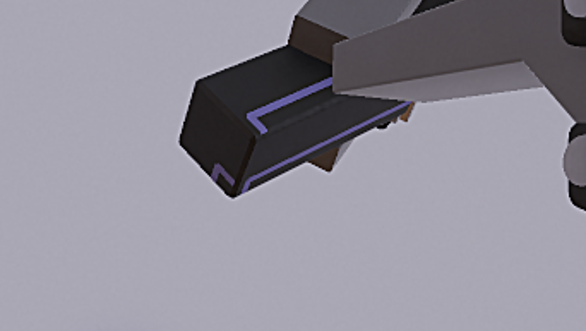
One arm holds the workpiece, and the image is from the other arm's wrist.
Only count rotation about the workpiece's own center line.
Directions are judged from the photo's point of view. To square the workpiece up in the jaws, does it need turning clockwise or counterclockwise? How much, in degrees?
4.7° counterclockwise
